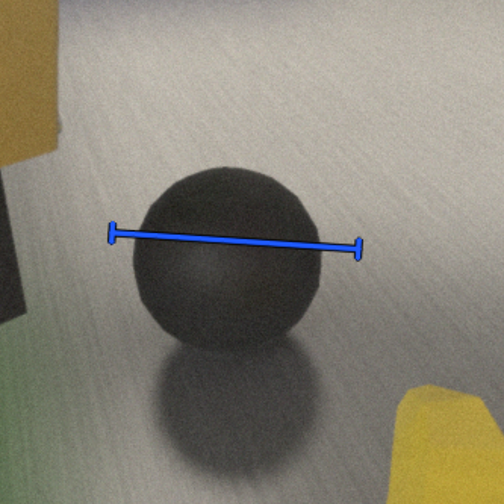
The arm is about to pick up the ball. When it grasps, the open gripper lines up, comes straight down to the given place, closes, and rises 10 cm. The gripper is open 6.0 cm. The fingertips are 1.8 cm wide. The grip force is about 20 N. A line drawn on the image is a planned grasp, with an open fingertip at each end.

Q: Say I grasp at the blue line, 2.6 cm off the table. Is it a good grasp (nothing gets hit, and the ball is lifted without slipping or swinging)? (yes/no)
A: yes
